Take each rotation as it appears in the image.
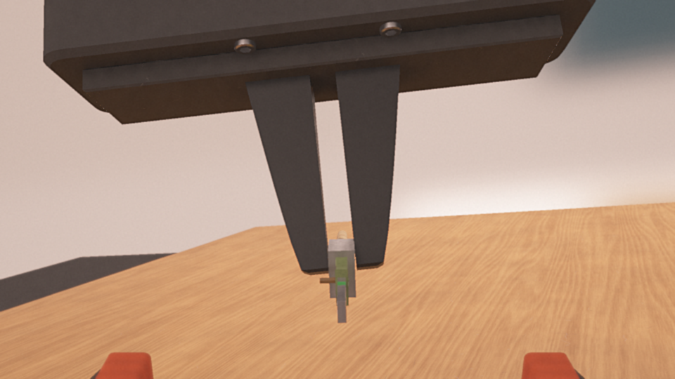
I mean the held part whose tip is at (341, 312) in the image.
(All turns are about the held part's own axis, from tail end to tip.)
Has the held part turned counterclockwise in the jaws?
No
